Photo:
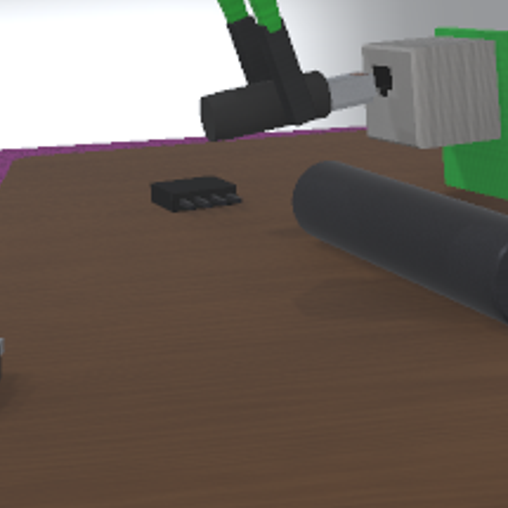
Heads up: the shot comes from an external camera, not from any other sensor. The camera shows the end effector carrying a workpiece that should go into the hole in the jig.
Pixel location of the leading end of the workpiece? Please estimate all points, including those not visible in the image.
x=367, y=83
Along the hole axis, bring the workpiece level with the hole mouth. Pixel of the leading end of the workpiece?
x=389, y=80
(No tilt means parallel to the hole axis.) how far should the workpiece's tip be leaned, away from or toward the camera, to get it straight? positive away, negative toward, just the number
+3.9°
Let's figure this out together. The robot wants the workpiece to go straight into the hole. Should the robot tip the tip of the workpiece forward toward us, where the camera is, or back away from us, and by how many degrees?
Back away from us, 3.9 degrees.
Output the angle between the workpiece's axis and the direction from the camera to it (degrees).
67.1
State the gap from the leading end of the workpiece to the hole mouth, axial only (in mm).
7
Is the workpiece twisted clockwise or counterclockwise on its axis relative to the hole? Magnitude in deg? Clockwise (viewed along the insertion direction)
Hard to tell from this view: somewhere between 17.0° clockwise and 12.0° counterclockwise. A closer look or another angle would help.
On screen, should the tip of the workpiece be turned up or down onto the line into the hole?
down
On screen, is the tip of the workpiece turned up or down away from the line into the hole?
up
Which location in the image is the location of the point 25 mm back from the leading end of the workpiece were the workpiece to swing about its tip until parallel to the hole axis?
x=292, y=91
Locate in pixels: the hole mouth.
x=382, y=77
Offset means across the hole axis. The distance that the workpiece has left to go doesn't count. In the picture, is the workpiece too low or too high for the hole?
It's too low in the picture.
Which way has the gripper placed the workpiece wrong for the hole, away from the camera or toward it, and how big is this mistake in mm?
Toward the camera, 4 mm.
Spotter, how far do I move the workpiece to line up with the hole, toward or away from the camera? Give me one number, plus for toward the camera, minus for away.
-4 mm
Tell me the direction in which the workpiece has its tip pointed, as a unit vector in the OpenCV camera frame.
[0.92, -0.15, 0.36]
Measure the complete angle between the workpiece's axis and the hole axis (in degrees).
6.8
